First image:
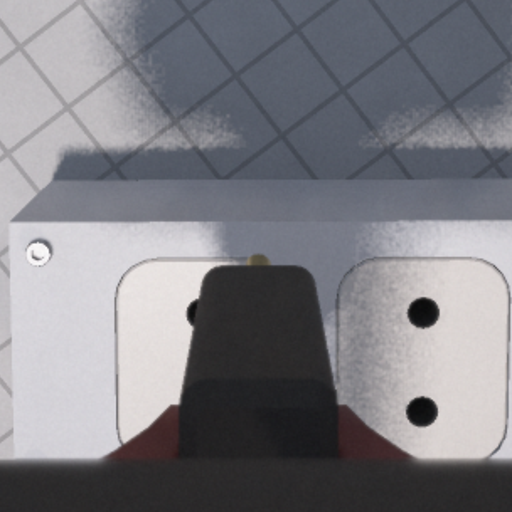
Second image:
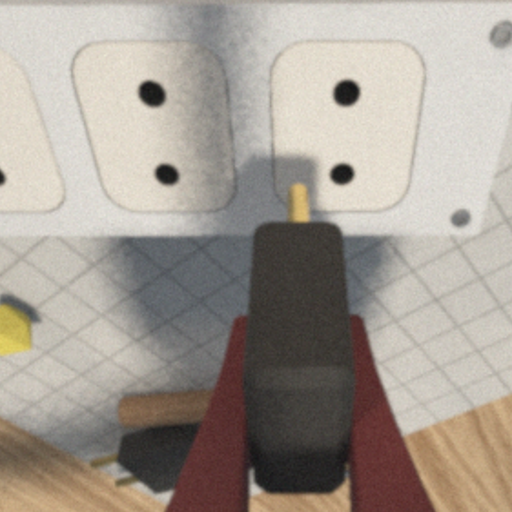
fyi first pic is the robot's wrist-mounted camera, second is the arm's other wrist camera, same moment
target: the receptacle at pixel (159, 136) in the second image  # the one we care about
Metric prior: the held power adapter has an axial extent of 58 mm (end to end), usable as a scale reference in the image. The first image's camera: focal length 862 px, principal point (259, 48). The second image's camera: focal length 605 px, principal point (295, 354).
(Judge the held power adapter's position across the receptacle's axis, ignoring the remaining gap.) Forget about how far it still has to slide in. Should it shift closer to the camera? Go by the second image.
Yes

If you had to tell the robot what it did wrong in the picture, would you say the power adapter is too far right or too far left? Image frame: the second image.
I'd say it's too far right.

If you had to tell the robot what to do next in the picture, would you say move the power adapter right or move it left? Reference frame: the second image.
I'd say move it left.
